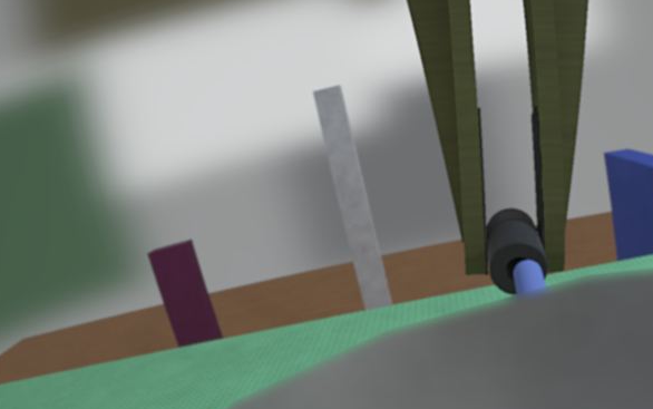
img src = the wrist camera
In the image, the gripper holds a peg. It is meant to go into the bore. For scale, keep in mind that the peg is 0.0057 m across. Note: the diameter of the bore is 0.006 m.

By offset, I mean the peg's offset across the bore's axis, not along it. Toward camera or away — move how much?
3.8 mm away from the camera.

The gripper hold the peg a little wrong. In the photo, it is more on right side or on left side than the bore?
Right side

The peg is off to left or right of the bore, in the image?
Right

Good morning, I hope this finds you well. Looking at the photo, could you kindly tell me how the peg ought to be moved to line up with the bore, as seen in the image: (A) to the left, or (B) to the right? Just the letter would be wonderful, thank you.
A
